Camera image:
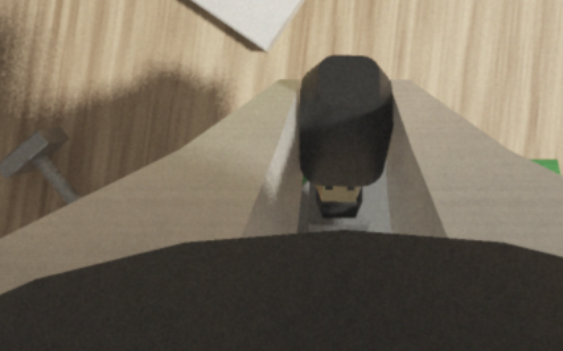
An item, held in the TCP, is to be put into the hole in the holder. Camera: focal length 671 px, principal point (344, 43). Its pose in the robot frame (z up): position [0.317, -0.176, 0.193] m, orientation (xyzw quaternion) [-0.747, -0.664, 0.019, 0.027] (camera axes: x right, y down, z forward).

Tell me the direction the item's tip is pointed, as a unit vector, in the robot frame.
[0.53, -0.11, -0.84]
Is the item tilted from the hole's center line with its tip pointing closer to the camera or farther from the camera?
Closer
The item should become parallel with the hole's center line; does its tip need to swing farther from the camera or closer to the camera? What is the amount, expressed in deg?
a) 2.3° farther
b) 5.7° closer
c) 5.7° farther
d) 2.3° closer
a
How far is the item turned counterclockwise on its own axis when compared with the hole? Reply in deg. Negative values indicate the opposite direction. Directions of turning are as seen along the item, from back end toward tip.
0.0
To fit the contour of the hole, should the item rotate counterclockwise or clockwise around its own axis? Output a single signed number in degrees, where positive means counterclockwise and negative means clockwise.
0.0
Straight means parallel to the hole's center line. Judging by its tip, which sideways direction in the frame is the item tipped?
Left
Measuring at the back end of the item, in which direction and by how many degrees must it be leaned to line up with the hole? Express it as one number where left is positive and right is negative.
+2.5°
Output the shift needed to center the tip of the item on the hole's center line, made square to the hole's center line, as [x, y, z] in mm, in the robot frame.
[-0.1, 0.1, -0.1]
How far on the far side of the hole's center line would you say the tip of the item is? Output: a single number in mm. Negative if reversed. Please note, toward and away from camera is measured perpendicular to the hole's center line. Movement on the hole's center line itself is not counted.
0
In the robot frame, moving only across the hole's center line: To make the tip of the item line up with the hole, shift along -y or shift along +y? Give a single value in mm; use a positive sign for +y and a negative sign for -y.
0
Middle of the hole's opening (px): (339, 197)
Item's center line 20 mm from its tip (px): (344, 124)
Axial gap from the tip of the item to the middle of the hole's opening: 7 mm
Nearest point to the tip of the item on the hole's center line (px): (339, 181)
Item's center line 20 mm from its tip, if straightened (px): (338, 129)
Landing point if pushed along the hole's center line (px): (338, 198)
